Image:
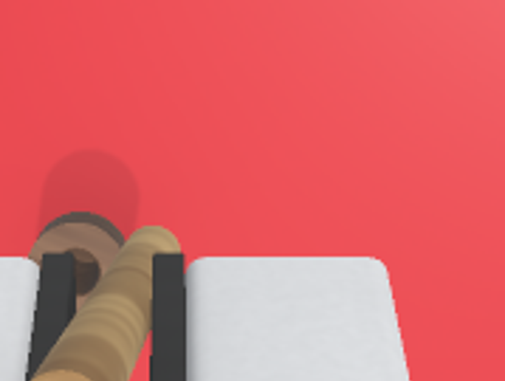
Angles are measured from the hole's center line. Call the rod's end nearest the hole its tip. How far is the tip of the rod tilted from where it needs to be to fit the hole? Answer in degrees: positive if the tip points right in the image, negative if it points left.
+4°

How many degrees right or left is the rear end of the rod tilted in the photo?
4° left.

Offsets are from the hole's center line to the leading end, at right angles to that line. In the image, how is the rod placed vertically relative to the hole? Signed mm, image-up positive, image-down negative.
+6.5 mm

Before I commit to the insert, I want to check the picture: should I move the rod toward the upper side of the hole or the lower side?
Move it toward the lower side in the picture.

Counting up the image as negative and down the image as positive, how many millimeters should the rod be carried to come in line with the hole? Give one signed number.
+6.5 mm

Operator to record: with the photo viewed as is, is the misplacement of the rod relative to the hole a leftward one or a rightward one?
Rightward
